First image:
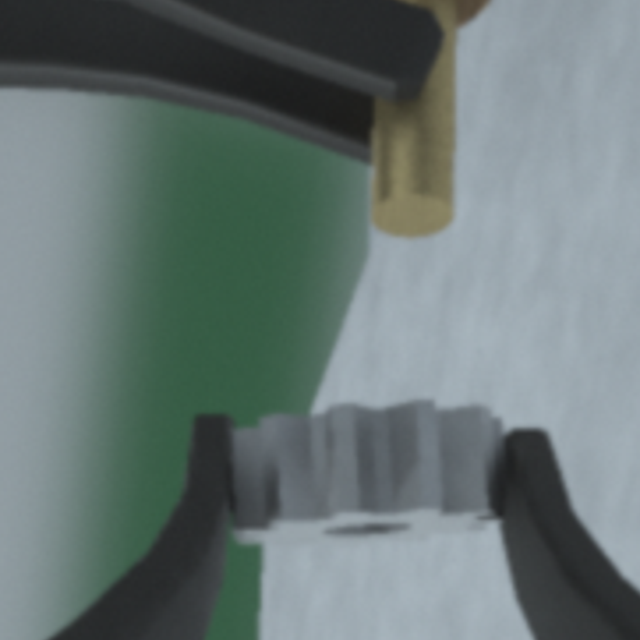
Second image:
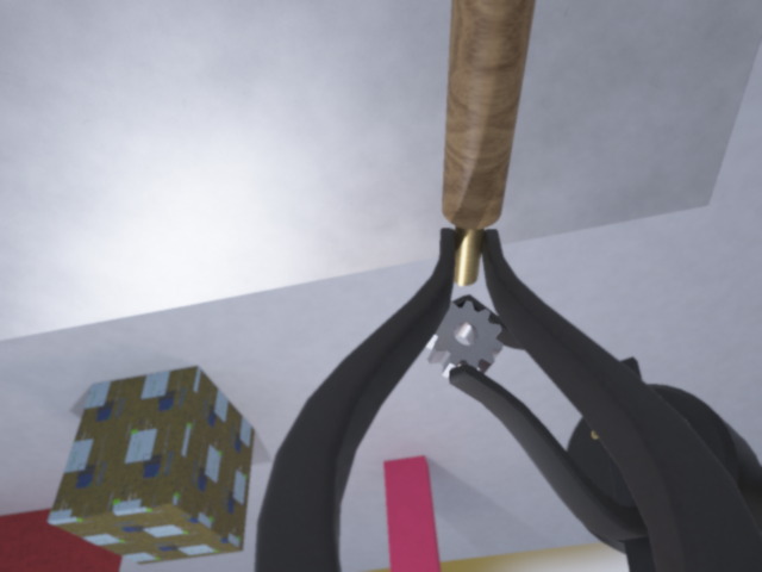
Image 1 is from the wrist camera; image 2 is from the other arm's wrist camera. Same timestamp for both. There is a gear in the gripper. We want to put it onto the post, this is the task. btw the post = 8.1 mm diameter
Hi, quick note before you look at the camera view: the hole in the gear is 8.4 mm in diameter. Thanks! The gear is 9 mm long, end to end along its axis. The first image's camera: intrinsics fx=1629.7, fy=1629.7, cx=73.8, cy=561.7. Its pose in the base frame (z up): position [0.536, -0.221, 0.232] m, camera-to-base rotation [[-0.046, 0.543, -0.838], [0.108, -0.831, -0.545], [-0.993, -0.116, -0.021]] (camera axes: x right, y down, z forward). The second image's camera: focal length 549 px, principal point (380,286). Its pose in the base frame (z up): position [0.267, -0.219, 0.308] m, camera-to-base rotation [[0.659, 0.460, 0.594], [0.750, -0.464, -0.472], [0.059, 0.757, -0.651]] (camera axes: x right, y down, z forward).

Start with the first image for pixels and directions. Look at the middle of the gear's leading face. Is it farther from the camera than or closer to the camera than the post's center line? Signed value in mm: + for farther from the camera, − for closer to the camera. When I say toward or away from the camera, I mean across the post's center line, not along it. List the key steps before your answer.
The first image: leading end at (361,429), post at (412,217)
The second image: leading end at (466,333), post at (464,275)
Let g be the gap along the axis, d the offset away from the first image's camera, and s the offset to the right in the first image
s ≈ -4.2 mm
In the first image it looks 19.3 mm out along the axis: 0.86 g + 0.51 d + 0.01 s = 19.3
In the second image it looks 2.5 mm across the axis (right is positive): -1.0 d - 0.01 s = 2.5
Solving: g = 23.9 mm, d = -2.5 mm
Final answer: -2.5

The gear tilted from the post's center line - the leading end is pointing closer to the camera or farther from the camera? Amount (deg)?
Closer, 13°

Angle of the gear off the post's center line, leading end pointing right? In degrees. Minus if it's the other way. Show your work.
Leading end at (361,429)
10 mm back along its center line: (368,534)
If it were straight, that would be at (358,529)
The difference has a component of 10.2 px right
At about 11.0 px/mm, that's 10.2 / 11.0 = 0.9 mm
Its rear end leans asin(0.9 / 10) = 5° that way, so its leading end points left
Final answer: -5

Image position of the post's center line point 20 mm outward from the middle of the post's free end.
(407,401)

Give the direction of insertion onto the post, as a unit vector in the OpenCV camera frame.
[0.09, -0.94, 0.32]

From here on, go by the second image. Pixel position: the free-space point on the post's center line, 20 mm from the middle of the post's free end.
(460,315)

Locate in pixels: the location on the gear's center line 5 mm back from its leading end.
(462,340)

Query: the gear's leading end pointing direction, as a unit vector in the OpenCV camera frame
[0.16, -0.53, -0.84]

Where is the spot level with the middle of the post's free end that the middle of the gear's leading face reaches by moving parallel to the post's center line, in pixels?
(472,286)

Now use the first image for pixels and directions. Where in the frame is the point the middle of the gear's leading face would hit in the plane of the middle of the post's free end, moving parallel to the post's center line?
(369,204)

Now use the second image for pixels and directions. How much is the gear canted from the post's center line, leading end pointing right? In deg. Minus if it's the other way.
13

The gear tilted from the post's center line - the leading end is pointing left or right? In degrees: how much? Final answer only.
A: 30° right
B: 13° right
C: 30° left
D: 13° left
B

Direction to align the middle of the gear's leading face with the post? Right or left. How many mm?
Left, 2.6 mm
